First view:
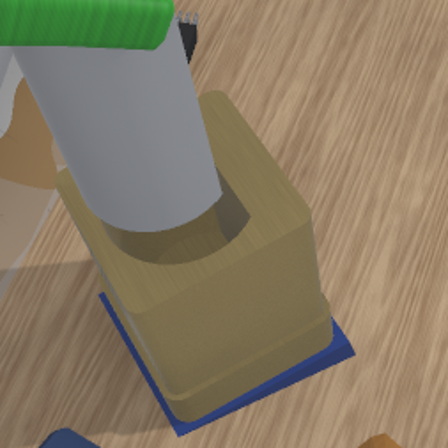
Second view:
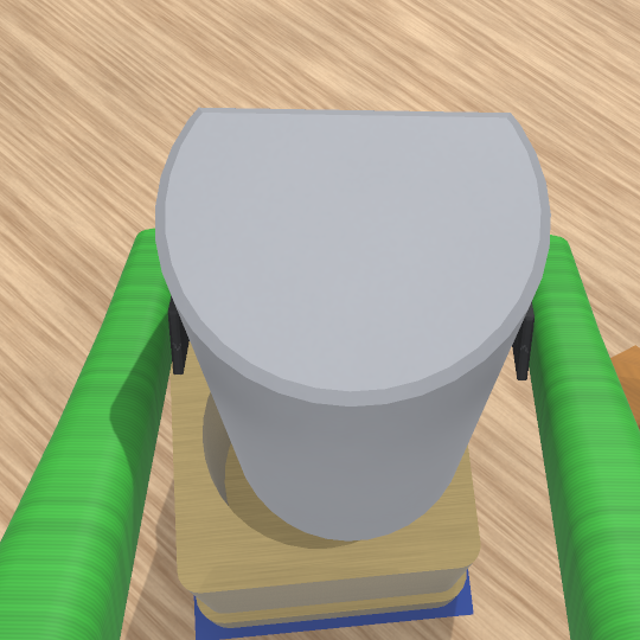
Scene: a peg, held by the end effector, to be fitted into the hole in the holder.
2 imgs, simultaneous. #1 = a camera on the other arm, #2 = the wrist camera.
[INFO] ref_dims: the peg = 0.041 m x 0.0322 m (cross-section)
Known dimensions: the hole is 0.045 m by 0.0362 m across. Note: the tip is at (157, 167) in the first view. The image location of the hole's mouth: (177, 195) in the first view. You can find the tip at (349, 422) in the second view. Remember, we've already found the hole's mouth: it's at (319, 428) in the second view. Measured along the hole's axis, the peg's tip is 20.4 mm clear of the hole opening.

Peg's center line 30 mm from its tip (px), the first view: (127, 81)
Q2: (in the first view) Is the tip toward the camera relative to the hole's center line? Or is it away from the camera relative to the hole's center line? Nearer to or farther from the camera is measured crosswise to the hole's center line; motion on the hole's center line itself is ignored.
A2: Toward
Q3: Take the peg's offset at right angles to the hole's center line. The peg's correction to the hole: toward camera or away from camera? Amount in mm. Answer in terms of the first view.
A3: Away from camera, 6.1 mm.
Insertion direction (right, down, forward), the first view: [0.15, 0.40, 0.91]
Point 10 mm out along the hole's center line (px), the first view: (170, 172)
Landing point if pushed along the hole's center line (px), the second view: (348, 445)
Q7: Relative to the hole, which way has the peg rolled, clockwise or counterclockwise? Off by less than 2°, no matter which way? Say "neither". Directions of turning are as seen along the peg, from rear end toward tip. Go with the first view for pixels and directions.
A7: Clockwise
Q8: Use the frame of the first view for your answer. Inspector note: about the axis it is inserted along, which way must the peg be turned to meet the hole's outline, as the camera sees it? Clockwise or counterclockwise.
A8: counterclockwise
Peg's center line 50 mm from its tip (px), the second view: (350, 343)
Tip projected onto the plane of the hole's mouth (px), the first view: (174, 215)
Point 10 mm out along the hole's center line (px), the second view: (318, 416)
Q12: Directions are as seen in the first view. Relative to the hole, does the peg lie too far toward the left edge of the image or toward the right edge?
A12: It lies too far toward the left edge.
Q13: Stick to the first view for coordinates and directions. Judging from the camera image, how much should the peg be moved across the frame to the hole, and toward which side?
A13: 2.7 mm toward the right
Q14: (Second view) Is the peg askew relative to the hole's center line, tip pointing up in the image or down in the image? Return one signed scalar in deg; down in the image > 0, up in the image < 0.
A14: 0
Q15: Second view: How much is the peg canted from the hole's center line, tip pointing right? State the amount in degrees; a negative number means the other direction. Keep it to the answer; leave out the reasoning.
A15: 0
